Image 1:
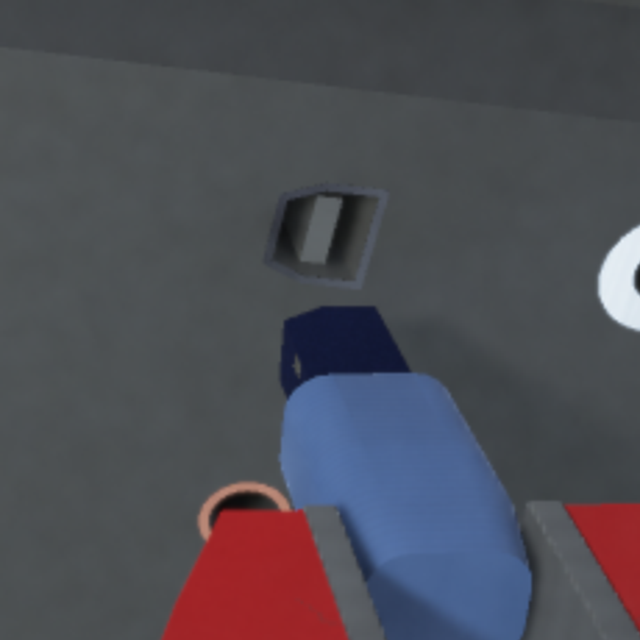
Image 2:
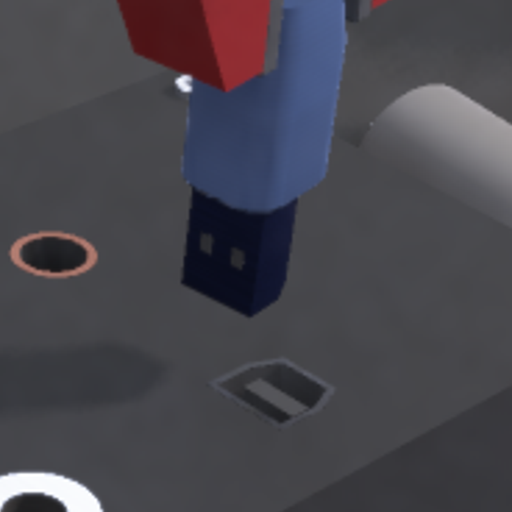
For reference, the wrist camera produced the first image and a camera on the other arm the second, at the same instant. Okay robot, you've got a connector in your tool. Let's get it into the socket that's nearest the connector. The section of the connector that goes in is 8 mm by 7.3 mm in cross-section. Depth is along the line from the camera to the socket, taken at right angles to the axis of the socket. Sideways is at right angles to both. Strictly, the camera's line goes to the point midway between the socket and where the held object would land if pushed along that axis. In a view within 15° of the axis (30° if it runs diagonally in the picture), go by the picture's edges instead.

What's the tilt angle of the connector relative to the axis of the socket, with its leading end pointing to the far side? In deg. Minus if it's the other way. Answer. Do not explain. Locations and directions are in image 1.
2
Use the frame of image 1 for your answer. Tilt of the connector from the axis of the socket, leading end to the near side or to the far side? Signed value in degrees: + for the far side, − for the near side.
2
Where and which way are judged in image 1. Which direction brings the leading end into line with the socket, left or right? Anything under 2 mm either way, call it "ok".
right
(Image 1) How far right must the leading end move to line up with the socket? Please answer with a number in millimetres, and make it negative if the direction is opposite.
3.5
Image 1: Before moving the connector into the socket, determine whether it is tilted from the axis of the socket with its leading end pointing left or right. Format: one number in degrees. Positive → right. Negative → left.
-1
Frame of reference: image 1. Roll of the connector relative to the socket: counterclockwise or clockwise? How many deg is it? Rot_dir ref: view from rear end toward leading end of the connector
counterclockwise, 8 deg
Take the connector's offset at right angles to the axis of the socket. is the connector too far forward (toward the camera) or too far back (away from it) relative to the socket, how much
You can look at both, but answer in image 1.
too far back, 5.1 mm
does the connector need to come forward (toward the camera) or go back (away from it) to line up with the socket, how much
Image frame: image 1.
forward, 5.1 mm
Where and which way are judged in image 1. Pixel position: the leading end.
(325, 347)
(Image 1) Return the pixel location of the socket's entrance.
(323, 234)
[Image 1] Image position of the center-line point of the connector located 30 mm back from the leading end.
(436, 589)
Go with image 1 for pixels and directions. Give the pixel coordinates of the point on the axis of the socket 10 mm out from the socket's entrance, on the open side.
(351, 295)
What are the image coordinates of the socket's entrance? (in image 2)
(276, 390)
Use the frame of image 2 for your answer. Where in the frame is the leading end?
(238, 287)
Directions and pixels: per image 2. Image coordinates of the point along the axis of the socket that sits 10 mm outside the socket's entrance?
(286, 299)
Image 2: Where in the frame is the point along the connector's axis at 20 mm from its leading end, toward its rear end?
(263, 99)
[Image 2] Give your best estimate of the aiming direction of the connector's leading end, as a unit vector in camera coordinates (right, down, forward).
[-0.11, 0.80, 0.59]
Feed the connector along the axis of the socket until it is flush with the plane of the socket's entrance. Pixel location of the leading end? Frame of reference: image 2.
(231, 361)
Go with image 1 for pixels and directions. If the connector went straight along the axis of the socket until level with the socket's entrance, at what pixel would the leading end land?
(304, 295)
